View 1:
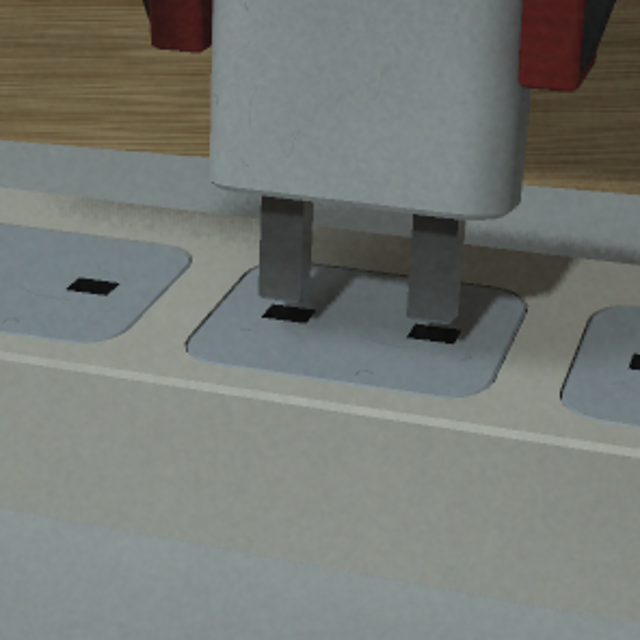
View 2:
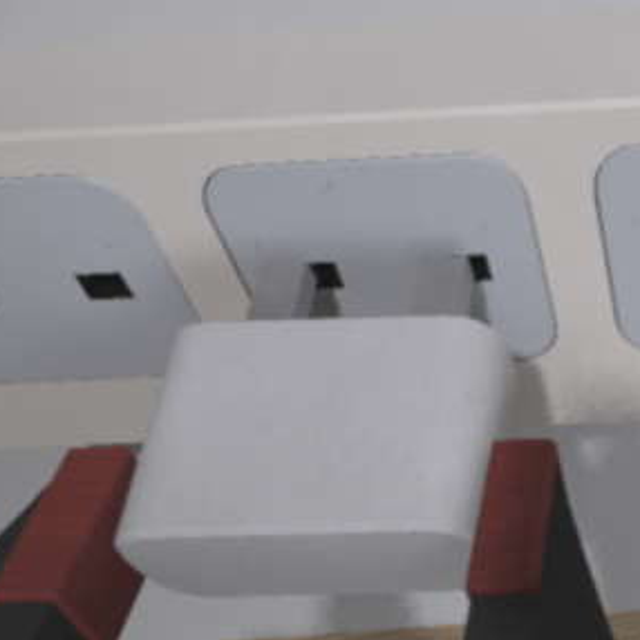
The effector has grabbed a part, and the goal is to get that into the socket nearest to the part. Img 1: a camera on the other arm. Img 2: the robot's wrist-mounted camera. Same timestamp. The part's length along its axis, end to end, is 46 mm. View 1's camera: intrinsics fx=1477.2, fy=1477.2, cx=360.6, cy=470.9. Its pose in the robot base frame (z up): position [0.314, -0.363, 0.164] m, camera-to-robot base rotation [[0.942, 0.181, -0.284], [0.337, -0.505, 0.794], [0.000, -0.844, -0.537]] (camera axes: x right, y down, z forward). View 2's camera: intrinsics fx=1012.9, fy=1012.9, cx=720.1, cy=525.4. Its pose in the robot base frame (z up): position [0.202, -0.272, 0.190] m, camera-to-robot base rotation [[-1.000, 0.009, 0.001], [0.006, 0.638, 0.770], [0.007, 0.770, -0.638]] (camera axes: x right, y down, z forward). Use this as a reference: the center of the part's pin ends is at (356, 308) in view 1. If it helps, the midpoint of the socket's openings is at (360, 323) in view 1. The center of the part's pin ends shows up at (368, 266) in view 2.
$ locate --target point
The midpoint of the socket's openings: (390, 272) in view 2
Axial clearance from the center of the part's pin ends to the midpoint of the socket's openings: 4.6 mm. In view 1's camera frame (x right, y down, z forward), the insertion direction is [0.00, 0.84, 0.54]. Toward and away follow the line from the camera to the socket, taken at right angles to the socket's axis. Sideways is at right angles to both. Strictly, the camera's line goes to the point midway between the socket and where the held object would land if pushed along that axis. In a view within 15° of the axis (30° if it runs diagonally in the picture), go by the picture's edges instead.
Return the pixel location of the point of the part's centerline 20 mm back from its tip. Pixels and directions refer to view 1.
(364, 165)
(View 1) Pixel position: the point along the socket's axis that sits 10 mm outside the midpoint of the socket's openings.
(360, 260)
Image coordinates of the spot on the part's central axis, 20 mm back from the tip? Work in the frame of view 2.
(346, 383)
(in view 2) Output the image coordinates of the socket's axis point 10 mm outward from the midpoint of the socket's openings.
(376, 316)
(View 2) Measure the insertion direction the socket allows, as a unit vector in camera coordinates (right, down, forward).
[-0.01, -0.77, 0.64]
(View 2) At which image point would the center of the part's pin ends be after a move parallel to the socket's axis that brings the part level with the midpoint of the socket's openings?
(375, 246)
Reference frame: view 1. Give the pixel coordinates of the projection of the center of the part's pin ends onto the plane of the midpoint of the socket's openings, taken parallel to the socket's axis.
(357, 338)
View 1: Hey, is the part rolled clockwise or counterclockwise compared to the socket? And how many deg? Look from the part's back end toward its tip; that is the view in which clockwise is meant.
2 degrees clockwise
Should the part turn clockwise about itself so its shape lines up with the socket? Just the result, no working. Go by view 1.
No
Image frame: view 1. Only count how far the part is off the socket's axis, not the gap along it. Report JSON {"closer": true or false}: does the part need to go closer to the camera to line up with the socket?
{"closer": false}
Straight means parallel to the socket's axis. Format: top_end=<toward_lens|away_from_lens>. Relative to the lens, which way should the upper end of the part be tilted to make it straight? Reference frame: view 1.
top_end=toward_lens
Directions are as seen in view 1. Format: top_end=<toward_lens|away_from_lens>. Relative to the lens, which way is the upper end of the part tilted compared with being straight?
top_end=away_from_lens
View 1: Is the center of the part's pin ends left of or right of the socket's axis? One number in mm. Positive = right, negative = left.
-0.5
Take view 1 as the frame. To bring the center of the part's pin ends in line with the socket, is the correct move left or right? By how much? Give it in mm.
0.5 mm right
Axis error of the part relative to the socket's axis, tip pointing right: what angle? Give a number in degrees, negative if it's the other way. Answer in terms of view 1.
-3
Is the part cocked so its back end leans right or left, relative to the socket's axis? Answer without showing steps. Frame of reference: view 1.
Right
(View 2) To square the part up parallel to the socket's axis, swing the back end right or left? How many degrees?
6 degrees left
